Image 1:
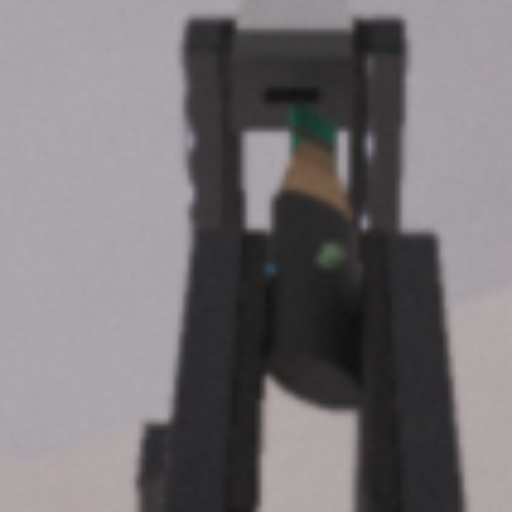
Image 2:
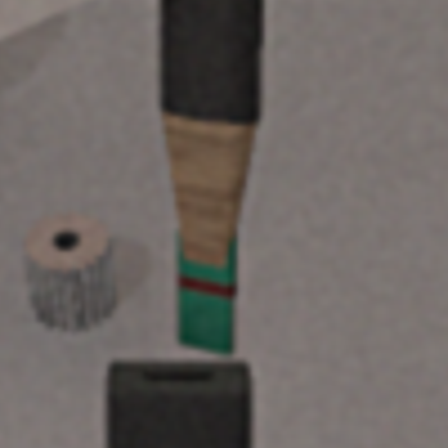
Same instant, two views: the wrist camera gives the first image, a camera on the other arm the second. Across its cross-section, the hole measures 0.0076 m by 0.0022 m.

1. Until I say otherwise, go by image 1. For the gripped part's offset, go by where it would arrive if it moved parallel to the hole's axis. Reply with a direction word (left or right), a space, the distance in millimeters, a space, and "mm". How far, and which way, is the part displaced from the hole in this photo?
right 3 mm
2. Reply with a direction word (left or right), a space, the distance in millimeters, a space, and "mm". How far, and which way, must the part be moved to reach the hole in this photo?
left 3 mm
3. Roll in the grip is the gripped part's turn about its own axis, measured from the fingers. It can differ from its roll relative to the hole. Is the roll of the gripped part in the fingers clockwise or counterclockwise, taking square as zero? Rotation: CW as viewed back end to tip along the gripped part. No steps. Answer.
clockwise
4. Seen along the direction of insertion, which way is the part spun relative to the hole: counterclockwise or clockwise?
It's spun clockwise.
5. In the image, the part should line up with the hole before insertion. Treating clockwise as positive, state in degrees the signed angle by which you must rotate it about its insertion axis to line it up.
-30.6°
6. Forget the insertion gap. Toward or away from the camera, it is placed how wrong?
Too far away from the camera
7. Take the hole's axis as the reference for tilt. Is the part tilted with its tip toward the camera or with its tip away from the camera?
It's tilted 5.5° with its tip toward the camera.
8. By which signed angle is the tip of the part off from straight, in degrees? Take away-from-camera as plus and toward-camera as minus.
-5.5°
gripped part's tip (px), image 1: (314,117)
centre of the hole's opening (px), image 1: (292,95)
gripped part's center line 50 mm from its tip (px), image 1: (314,341)
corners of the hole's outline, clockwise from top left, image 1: (263,87), (321,88), (321,103), (263,103)
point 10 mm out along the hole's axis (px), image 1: (291,123)
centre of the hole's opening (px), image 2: (179,375)
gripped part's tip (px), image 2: (206,349)
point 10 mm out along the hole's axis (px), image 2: (179,287)
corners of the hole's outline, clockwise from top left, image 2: (144,372), (213,372), (213,378), (144,378)
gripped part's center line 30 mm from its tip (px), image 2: (209,68)
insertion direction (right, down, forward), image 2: [0.00, 0.91, 0.40]
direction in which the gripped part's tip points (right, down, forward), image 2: [0.00, 0.87, 0.49]
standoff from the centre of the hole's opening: 4 mm
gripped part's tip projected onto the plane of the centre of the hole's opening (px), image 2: (205,380)
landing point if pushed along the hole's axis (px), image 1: (314,107)
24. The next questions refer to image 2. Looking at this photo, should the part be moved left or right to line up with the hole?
It should be moved left.
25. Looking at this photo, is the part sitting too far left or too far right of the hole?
It's sitting too far right.
